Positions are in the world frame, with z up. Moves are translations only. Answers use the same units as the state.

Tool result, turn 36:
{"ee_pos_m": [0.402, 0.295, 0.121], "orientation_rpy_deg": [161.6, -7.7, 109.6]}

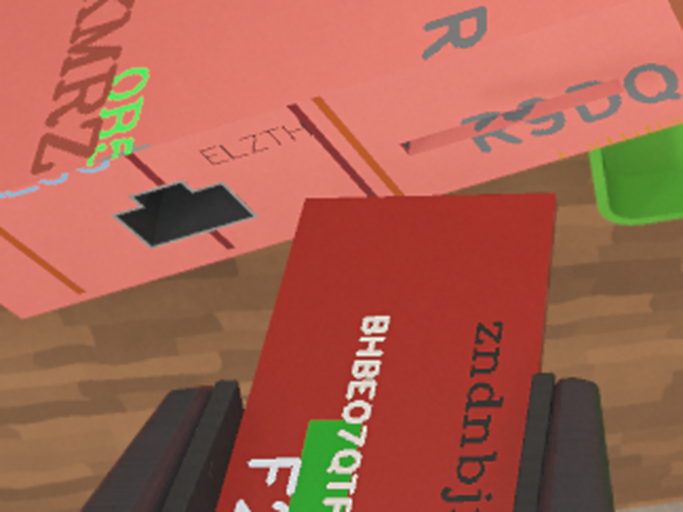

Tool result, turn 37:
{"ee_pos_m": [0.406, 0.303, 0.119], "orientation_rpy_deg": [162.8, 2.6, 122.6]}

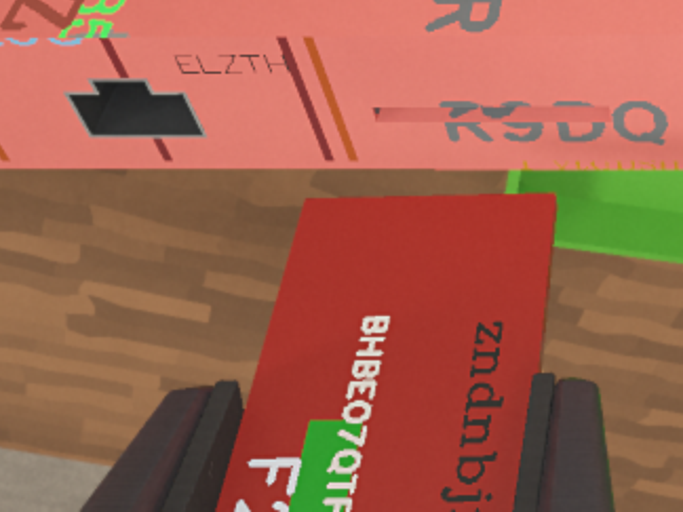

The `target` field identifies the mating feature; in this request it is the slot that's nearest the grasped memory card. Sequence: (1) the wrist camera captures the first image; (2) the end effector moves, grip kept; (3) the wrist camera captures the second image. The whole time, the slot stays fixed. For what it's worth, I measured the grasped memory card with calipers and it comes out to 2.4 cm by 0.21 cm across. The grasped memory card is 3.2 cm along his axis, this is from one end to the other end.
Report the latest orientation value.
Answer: [162.8, 2.6, 122.6]
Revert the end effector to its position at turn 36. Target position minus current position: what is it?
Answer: [-0.004, -0.008, 0.002]
